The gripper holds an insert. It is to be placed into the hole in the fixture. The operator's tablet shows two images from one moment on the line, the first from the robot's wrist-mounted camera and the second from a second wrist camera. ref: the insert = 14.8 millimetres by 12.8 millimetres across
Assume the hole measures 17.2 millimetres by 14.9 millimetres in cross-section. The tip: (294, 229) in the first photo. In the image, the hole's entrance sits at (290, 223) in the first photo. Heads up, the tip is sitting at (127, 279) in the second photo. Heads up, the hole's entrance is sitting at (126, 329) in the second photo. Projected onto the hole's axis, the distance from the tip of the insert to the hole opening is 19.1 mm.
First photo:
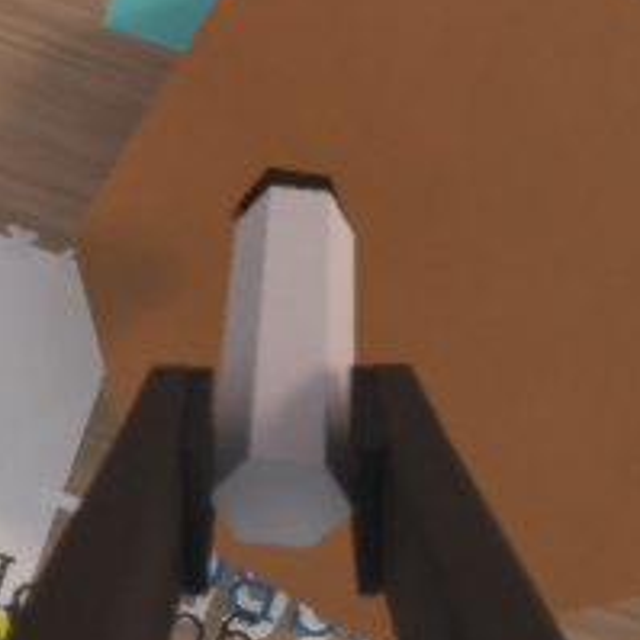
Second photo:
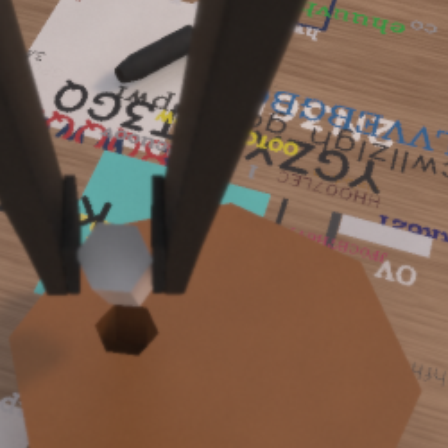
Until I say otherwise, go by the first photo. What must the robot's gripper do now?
Tilt the insert's tail end 2 degrees to the right and 28 degrees toward the top of the picture, pivoting on its tip. Turn it 3 degrees clockwise, as seen from its tail end. Shift the insert 3.1 mm toward the bottom of the picture. Then push it straight in.
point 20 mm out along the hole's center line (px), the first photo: (291, 255)
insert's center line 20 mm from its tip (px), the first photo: (289, 341)
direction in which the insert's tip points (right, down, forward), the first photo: [0.05, -0.59, 0.81]
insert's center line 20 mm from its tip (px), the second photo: (121, 270)
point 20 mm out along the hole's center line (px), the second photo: (125, 287)
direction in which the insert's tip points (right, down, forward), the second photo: [0.01, 0.06, 1.00]
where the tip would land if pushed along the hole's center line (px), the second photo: (128, 318)
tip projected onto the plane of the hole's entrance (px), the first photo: (293, 201)

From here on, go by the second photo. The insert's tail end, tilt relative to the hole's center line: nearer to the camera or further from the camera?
nearer

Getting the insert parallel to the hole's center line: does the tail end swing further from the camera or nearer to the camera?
further

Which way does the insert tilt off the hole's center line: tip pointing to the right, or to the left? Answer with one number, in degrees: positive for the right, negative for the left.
3

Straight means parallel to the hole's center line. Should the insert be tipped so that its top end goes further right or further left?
right
